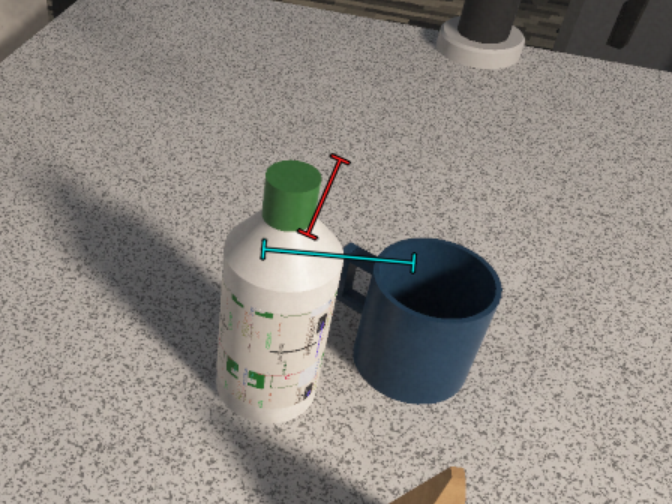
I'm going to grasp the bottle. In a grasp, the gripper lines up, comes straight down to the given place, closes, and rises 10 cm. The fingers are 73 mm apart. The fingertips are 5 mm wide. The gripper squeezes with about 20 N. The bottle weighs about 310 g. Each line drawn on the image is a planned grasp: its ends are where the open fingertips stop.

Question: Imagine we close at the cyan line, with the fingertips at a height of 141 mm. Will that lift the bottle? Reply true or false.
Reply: false
